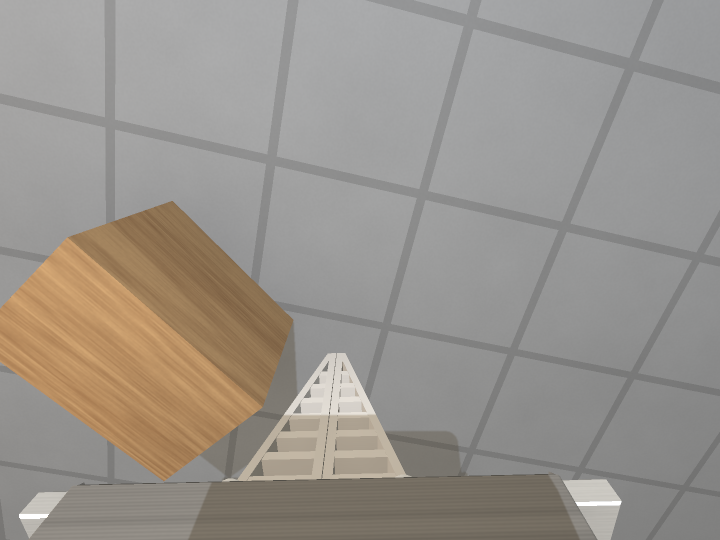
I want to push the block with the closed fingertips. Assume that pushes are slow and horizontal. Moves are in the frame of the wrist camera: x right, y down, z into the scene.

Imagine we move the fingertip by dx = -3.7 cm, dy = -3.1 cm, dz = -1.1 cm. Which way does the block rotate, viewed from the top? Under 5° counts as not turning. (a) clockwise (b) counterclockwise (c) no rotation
b
